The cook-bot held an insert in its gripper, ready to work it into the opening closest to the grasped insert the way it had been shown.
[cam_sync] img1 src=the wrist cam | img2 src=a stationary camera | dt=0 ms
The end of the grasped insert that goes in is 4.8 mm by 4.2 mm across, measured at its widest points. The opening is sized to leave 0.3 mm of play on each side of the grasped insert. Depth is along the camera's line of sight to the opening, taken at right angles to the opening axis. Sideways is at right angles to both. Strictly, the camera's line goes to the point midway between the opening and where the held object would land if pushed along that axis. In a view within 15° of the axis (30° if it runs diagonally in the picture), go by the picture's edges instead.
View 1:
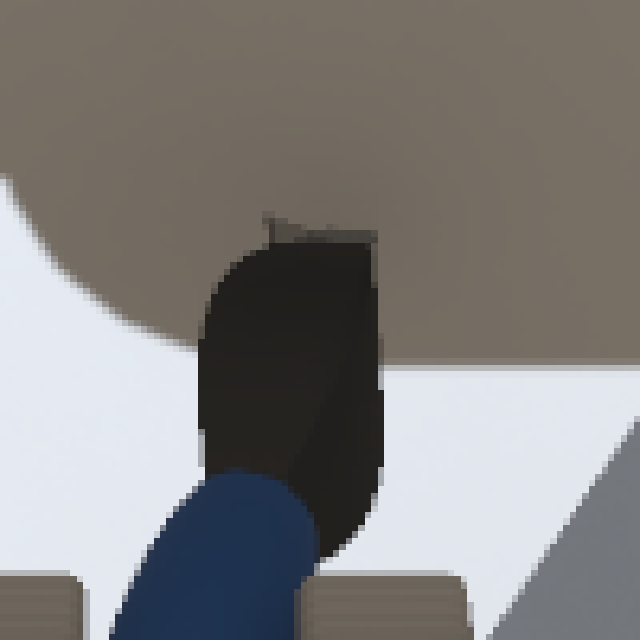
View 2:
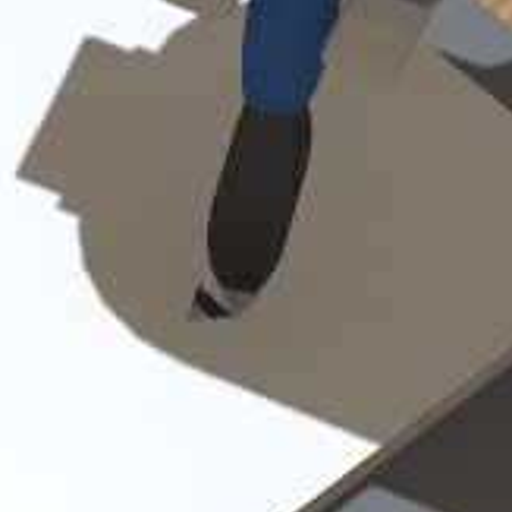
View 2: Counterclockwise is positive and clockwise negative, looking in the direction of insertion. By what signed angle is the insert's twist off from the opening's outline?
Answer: +30°
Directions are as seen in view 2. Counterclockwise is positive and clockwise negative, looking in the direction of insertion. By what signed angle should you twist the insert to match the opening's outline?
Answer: -30°
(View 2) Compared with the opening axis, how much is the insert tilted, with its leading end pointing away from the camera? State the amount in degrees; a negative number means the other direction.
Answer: -5
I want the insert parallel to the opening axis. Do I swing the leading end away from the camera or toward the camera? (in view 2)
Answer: away
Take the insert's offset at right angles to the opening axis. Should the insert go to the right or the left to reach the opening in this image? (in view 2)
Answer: The left
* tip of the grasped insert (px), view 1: (348, 240)
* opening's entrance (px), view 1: (296, 250)
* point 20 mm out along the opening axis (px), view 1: (307, 433)
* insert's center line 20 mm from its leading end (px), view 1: (296, 390)
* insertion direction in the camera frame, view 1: [0.00, -0.49, 0.87]
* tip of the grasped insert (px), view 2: (236, 308)
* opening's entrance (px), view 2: (206, 307)
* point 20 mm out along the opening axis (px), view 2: (256, 212)
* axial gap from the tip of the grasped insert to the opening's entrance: 0.6 mm
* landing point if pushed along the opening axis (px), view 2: (235, 311)
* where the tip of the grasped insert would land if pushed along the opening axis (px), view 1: (348, 235)
